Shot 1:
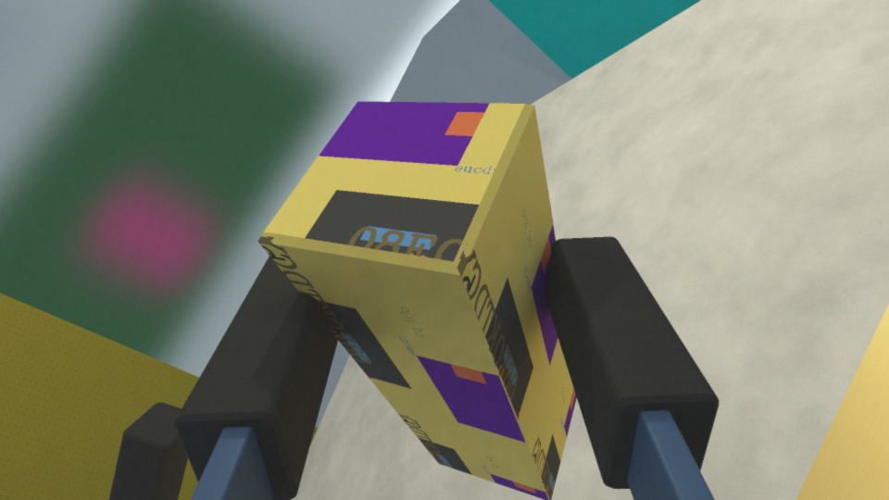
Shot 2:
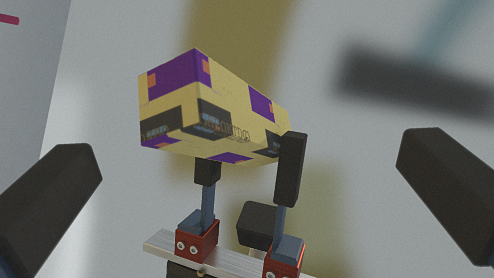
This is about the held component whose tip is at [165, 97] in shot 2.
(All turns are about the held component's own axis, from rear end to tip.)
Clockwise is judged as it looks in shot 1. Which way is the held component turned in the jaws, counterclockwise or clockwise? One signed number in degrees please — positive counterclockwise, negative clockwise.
-23
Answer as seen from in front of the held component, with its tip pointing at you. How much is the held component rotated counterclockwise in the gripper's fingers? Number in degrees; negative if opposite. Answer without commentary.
23
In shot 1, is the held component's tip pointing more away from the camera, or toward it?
Away
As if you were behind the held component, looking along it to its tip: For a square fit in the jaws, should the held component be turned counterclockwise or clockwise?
Counterclockwise
